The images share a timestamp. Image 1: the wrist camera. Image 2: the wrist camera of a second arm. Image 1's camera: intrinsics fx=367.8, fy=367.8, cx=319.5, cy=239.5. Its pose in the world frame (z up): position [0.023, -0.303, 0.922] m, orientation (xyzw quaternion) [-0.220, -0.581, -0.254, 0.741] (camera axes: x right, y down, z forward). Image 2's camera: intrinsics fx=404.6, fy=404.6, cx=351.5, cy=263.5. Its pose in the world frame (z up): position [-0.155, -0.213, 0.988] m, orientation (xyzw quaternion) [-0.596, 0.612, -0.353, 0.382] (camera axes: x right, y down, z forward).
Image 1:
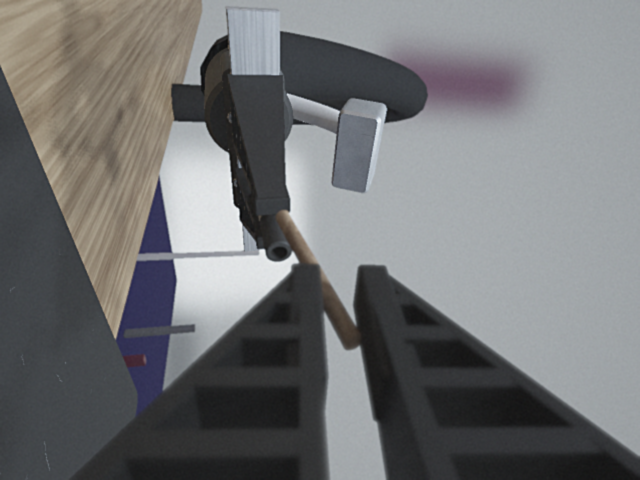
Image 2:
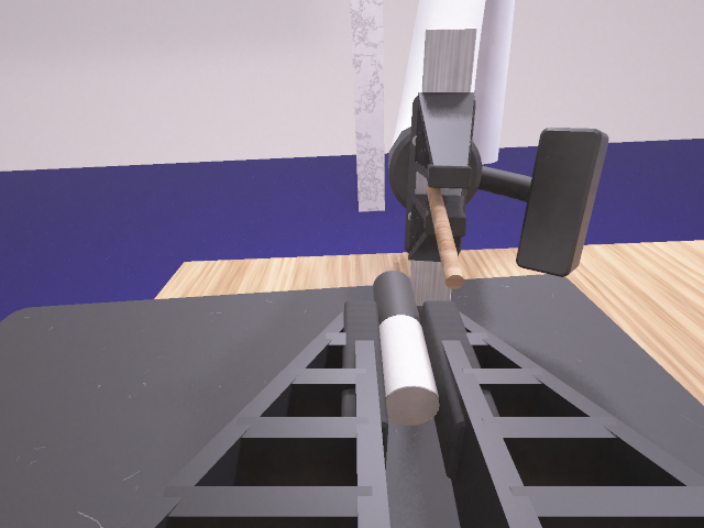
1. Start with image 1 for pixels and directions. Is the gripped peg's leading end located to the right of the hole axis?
Yes
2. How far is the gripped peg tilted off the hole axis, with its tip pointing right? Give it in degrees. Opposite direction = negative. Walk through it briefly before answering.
Tip at (282, 216)
50 mm back along its center line: (352, 341)
If it were straight, that would be at (318, 355)
The difference has a component of 36.3 px right
At about 4.75 px/mm, that's 36.3 / 4.75 = 7.6 mm
Its tail end leans asin(7.6 / 50) = 9° that way, so its tip points left
=> -9
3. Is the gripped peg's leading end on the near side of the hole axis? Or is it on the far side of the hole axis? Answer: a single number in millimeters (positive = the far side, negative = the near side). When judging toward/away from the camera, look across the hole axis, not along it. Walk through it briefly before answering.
Image 1: tip at (282, 216), hole at (279, 253)
Image 2: tip at (454, 281), hole at (391, 286)
Let g be the gap along the axis, d the offset away from image 1's camera, and s the offset to the right in image 1
s ≈ 3.8 mm
In image 1 it looks -10.8 mm out along the axis: 0.67 g + 0.74 d - 0.02 s = -10.8
In image 2 it looks 15.3 mm across the axis (right is positive): -0.93 d + 0.36 s = 15.3
Solving: g = 0.5 mm, d = -15.0 mm
=> -15.0
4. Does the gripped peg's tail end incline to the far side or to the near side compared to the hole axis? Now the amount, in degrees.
Near side, 1 degree
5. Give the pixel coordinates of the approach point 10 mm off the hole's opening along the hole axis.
(283, 273)
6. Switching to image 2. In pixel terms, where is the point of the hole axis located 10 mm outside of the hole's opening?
(388, 266)
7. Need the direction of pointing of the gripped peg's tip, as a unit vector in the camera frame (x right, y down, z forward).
[-0.05, 0.61, -0.79]
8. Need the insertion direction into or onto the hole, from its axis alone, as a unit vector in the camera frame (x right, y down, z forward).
[0.00, 0.49, -0.87]
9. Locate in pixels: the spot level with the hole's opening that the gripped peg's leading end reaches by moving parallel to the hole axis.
(455, 283)
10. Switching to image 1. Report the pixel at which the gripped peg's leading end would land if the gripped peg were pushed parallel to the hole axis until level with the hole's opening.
(282, 215)
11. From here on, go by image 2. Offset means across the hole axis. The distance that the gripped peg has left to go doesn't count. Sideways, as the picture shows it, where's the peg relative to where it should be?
Too far right
